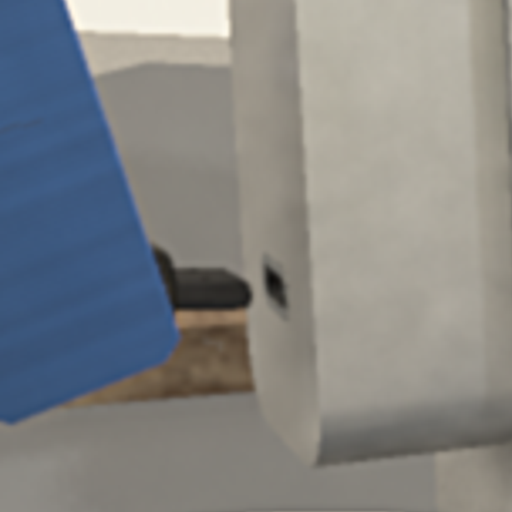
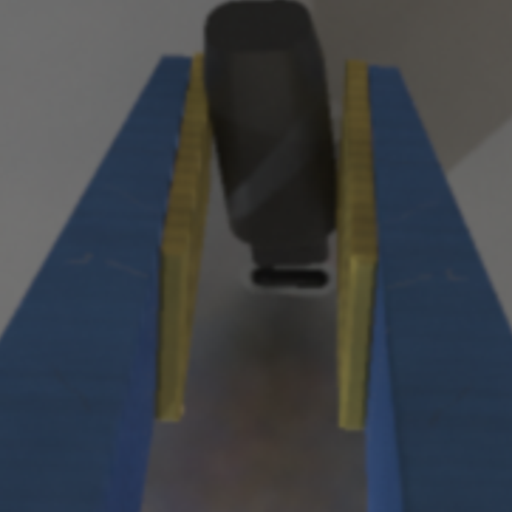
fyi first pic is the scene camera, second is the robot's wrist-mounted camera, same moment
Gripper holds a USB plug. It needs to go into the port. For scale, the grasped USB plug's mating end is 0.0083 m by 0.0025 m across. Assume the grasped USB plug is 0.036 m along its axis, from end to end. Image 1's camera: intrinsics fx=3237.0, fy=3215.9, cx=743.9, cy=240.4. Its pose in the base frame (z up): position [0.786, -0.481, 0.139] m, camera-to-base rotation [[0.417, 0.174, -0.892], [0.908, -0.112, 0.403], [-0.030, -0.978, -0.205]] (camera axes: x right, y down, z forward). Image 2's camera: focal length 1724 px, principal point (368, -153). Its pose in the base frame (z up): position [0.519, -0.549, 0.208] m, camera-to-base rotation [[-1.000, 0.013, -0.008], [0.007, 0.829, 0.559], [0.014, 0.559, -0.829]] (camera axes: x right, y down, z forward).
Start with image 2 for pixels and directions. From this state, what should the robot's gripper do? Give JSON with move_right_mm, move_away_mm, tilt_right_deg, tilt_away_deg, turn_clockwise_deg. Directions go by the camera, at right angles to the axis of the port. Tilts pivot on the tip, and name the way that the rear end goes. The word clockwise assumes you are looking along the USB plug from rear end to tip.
{"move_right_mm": 0.0, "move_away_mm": 0.1, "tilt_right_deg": 7, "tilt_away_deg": 7, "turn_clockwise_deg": -1}

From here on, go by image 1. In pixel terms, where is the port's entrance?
(275, 286)

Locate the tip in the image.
(236, 288)

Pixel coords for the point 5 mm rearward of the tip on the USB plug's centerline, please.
(179, 289)

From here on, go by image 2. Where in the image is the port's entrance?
(289, 277)

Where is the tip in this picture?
(291, 257)

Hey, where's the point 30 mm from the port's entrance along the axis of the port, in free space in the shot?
(303, 66)

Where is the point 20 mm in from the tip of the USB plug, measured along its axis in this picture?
(273, 135)

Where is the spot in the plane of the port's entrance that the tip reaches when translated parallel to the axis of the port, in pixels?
(289, 278)

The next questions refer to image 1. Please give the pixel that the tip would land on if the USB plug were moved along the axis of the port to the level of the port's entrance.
(275, 284)
